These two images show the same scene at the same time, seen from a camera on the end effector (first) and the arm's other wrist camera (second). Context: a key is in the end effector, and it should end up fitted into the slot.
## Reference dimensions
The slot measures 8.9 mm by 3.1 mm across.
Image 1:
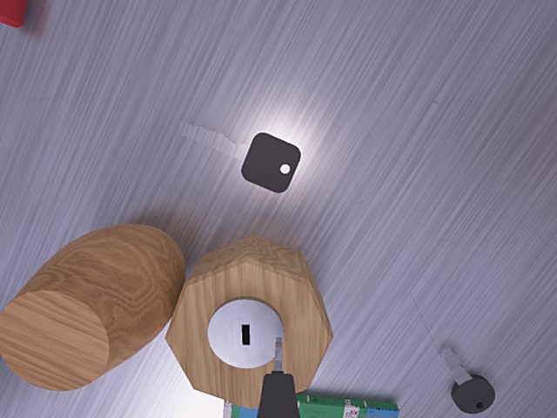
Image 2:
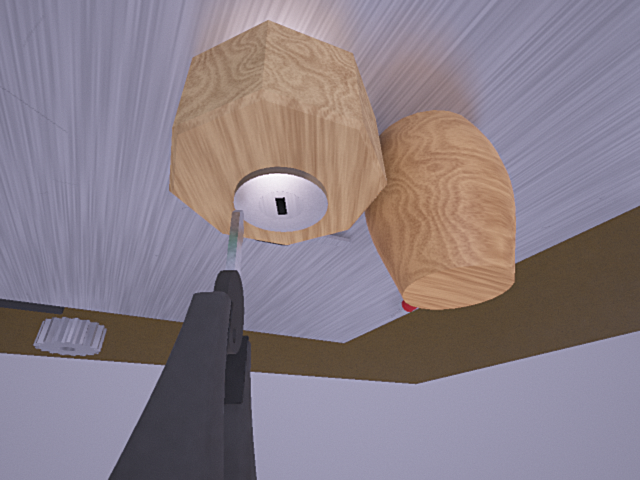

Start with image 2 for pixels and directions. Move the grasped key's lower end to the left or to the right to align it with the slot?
right

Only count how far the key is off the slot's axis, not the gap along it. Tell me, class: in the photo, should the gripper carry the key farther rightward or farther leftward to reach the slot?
It should carry it farther rightward.
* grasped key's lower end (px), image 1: (279, 340)
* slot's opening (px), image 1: (245, 334)
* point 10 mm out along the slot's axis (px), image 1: (242, 352)
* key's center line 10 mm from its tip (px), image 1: (278, 358)
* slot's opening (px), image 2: (281, 206)
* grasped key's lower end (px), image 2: (239, 212)
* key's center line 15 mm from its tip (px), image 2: (235, 254)
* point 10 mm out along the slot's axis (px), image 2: (280, 233)
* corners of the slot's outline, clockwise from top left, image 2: (274, 197), (285, 197), (287, 214), (277, 214)
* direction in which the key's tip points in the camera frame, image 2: [-0.05, -0.84, 0.54]
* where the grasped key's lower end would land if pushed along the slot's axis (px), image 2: (240, 206)
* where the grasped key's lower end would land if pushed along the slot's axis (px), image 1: (279, 336)
